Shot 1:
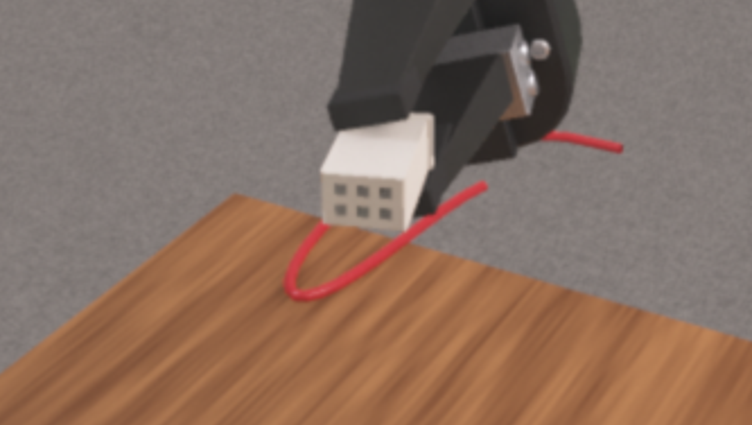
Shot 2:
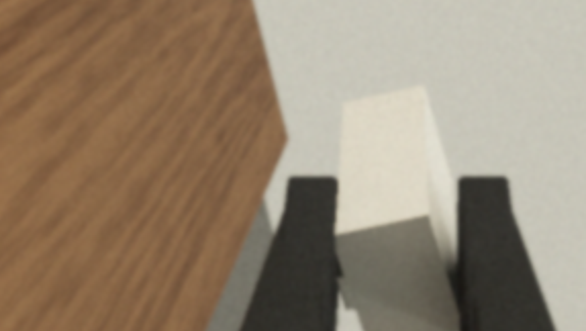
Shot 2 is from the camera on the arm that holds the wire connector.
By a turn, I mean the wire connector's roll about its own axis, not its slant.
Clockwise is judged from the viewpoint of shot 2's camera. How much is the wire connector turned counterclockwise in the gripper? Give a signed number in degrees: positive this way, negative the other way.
+15
